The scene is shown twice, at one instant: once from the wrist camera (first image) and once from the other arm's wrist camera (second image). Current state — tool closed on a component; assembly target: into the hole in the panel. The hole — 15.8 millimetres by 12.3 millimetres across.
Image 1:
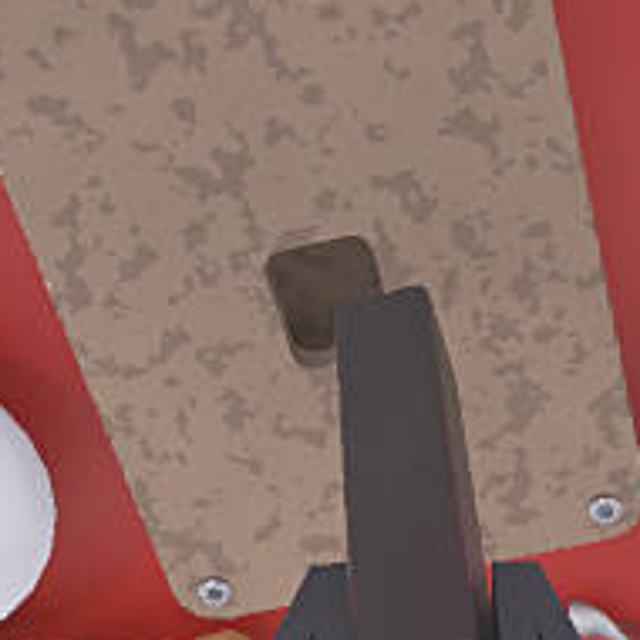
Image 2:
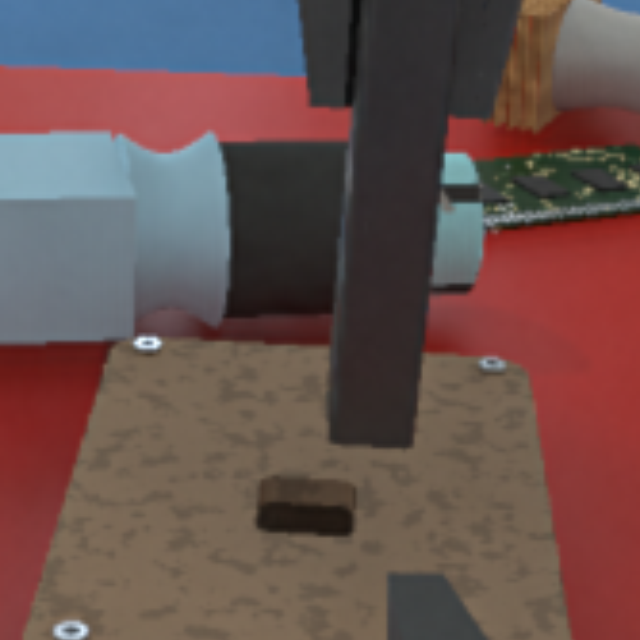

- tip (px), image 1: [396, 348]
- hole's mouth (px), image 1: [331, 303]
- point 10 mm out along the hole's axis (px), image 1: [331, 349]
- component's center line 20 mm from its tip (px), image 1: [407, 454]
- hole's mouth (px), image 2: [306, 505]
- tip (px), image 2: [368, 423]
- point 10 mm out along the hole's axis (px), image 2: [310, 433]
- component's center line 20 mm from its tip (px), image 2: [383, 270]
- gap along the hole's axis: 12.1 mm
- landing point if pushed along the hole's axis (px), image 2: [362, 510]
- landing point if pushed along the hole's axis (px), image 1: [392, 293]
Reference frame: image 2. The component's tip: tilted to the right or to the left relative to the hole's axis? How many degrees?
1° left
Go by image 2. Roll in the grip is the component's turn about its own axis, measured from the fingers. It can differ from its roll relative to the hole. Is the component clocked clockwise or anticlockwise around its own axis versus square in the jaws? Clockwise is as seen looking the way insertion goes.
anticlockwise
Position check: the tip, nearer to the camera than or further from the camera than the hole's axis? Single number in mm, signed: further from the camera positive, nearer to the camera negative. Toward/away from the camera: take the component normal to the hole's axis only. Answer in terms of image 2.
-0.3
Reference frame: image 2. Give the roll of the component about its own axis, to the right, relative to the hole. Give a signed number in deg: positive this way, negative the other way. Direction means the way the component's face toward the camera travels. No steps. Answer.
2
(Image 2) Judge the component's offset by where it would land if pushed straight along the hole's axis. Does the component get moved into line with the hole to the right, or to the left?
left
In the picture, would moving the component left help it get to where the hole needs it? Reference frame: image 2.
Yes
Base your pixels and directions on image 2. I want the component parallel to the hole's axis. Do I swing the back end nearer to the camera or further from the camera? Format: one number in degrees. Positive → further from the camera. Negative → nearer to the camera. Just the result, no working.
0
